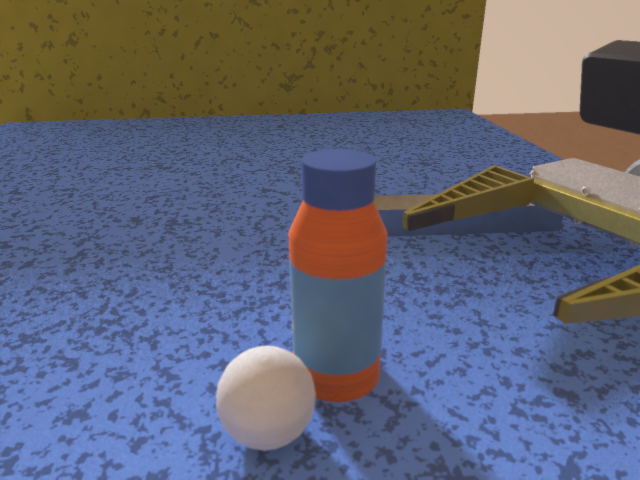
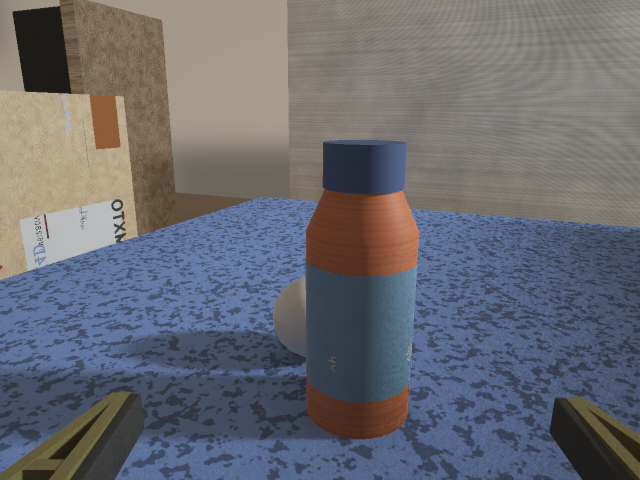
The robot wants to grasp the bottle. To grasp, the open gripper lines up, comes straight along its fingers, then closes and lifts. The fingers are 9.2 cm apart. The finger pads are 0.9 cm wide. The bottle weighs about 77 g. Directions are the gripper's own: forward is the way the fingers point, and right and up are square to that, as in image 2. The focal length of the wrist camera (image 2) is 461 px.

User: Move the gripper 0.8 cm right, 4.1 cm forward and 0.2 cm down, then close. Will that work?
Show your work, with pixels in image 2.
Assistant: Open fingertips: [220, 335] and [514, 338]
Their height above the table: 4.3 cm
Way in: clear.
Between the pads: nothing. They close 0.7 cm short of it.
Answer: No
